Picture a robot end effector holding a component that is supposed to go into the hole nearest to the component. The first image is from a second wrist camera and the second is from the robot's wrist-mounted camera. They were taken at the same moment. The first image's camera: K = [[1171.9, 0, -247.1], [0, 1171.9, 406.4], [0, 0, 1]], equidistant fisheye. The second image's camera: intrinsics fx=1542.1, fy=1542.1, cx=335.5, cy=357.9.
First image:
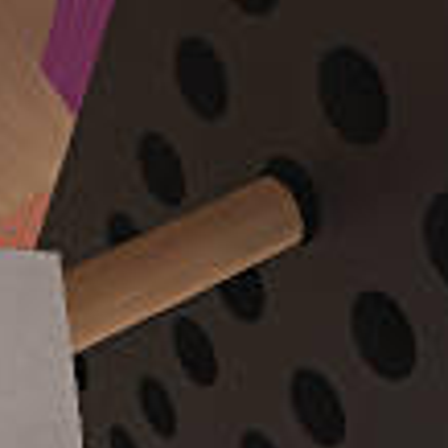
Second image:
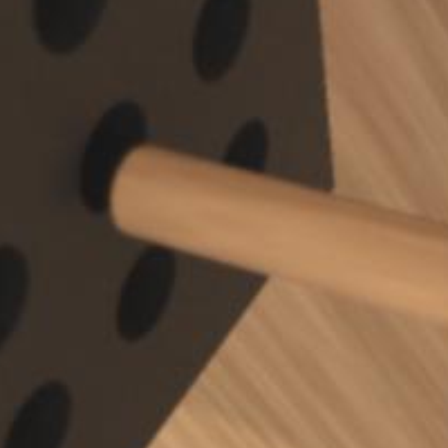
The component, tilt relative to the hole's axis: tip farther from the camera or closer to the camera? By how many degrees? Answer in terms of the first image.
closer, 7°

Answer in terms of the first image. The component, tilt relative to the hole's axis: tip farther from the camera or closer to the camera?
closer

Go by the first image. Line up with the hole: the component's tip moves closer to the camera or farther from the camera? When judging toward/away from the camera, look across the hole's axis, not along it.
farther
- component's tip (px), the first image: (279, 210)
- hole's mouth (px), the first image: (290, 200)
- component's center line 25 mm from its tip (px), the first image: (80, 307)
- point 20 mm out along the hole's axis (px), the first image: (142, 259)
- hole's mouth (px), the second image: (114, 157)
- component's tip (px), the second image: (140, 190)
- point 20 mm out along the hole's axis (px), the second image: (323, 233)
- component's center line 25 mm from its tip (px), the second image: (403, 263)
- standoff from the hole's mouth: 3.1 mm
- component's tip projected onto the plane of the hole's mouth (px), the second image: (108, 178)
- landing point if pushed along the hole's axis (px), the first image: (301, 202)

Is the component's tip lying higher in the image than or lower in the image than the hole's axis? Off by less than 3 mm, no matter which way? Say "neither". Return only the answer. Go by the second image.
neither

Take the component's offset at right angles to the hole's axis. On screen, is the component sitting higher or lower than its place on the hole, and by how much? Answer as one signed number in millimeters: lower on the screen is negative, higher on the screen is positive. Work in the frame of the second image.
-1.8 mm

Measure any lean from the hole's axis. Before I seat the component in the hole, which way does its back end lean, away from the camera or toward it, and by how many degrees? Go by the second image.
Toward the camera, by 6 degrees.
